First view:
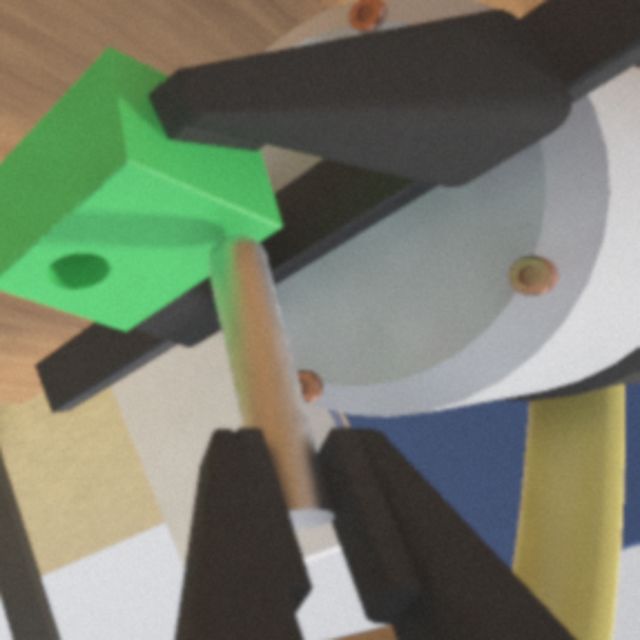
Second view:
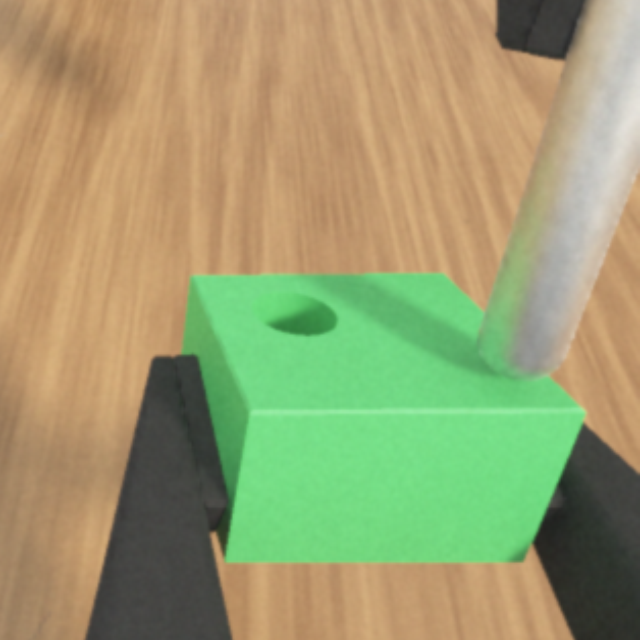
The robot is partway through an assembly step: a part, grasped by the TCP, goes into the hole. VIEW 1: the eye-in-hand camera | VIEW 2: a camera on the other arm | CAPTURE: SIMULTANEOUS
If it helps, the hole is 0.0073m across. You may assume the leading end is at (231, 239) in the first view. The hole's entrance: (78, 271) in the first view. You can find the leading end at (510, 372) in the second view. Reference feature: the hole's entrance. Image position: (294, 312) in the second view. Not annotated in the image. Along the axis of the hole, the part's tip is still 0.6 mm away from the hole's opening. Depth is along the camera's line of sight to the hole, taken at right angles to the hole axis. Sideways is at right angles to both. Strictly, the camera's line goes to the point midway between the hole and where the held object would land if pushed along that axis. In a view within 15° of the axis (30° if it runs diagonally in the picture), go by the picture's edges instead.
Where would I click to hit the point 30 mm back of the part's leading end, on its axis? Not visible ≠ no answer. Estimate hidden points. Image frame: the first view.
(298, 519)

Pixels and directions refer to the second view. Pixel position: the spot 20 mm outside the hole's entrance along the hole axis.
(335, 95)

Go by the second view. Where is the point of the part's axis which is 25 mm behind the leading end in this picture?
(624, 51)

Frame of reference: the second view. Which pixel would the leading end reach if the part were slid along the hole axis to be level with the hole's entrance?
(508, 379)

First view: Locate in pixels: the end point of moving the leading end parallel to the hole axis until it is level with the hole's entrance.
(230, 235)

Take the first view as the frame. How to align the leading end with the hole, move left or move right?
left

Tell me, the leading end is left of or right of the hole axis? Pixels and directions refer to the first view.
right

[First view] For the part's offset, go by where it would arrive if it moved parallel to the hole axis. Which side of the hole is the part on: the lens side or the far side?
the lens side

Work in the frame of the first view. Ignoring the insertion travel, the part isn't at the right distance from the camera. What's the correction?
Move it farther from the camera.

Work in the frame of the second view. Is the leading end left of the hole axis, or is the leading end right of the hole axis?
right

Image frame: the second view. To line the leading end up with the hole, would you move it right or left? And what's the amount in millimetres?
left, 16.5 mm
